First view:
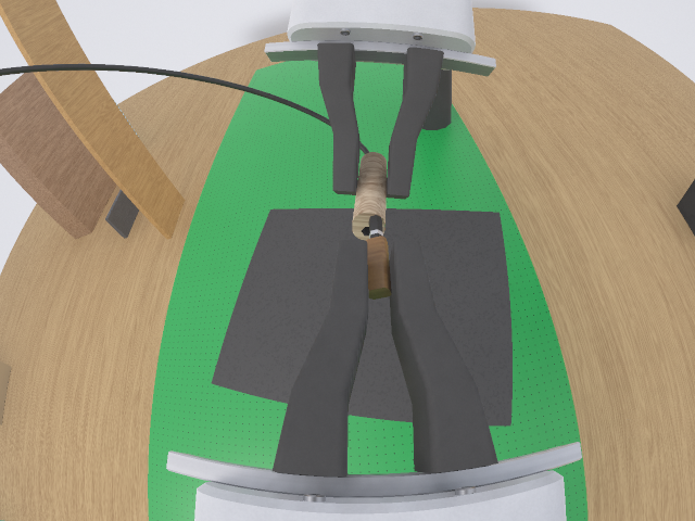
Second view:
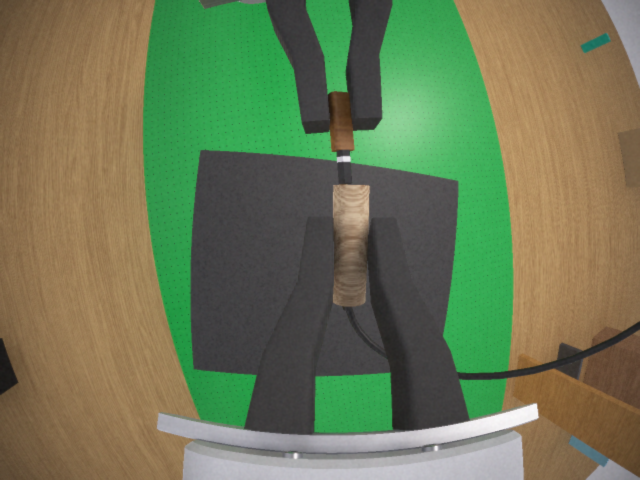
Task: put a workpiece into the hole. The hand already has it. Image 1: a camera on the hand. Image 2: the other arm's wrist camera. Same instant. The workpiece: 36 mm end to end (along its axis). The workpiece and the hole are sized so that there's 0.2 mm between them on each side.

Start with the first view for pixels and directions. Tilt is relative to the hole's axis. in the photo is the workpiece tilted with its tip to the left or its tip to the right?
left
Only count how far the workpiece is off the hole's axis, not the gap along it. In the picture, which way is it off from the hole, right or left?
right
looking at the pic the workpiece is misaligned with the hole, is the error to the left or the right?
to the right
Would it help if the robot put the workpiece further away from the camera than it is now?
Yes
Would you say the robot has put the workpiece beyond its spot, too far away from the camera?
No
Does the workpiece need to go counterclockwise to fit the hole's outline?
No
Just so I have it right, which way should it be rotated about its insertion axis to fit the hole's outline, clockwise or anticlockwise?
Clockwise
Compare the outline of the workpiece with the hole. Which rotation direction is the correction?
Clockwise
